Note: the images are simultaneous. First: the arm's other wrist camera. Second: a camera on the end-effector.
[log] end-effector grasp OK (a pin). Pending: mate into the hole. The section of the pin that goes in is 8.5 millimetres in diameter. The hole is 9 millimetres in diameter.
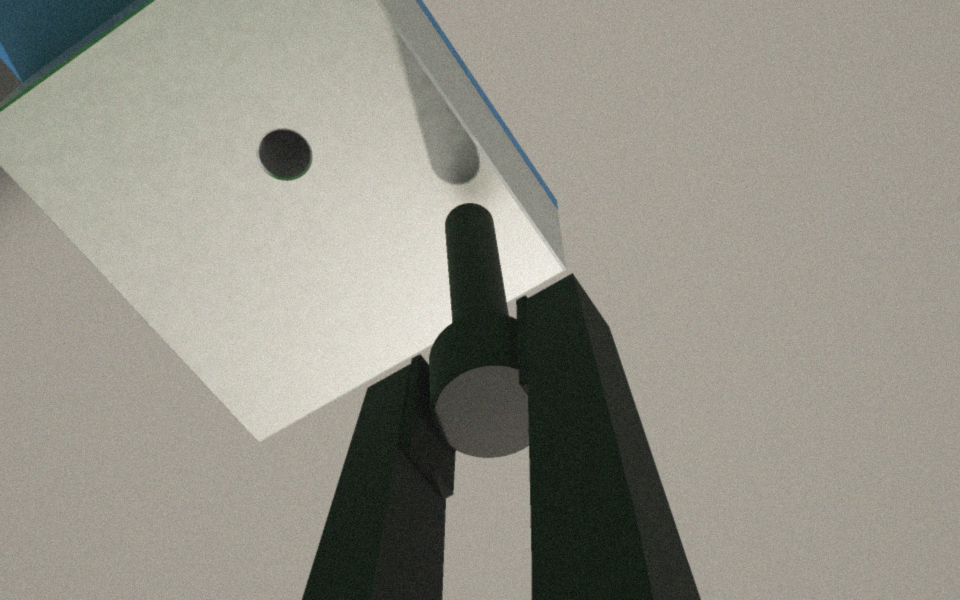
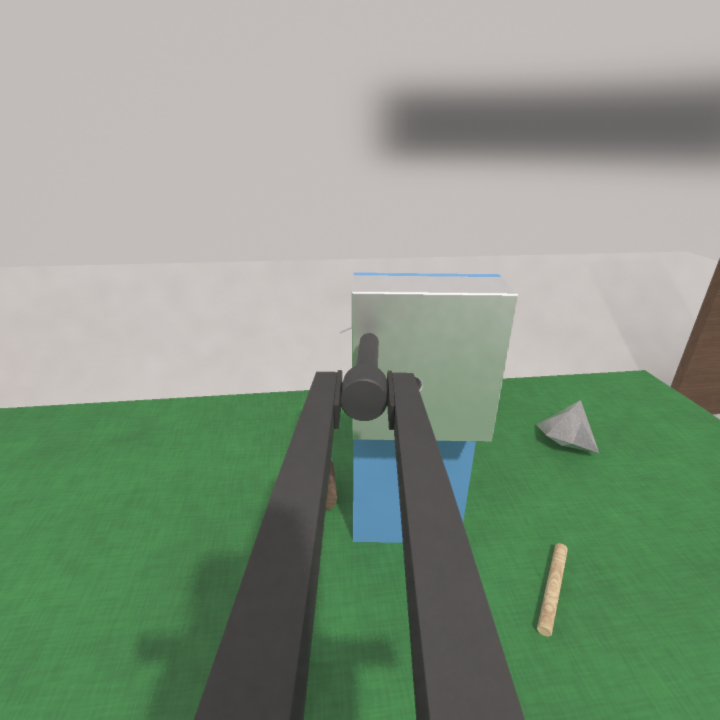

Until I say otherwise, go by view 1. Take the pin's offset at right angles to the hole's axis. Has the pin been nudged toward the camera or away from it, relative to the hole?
Away from it
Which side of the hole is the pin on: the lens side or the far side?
the far side
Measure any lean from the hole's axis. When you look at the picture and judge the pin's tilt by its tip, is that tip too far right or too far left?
The tip is too far left.
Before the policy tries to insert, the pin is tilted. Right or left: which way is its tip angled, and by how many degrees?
Left, 4 degrees
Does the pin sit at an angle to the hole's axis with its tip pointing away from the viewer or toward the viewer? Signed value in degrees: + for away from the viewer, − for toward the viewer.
-1
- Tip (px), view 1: (469, 225)
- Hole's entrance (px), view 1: (284, 154)
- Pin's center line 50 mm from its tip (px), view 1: (490, 397)
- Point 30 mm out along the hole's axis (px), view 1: (253, 231)
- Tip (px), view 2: (369, 342)
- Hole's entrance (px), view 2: (412, 385)
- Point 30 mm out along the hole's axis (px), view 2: (419, 421)
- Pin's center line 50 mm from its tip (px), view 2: (364, 396)
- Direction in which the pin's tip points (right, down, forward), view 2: [0.05, -0.40, 0.91]
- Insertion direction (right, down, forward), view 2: [0.01, -0.45, 0.89]
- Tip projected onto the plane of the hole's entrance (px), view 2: (369, 335)
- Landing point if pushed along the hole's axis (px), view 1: (469, 207)
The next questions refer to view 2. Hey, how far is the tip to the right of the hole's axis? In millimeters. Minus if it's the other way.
-17.6
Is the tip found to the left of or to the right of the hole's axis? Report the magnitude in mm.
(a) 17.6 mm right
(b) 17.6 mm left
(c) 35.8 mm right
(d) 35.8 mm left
b
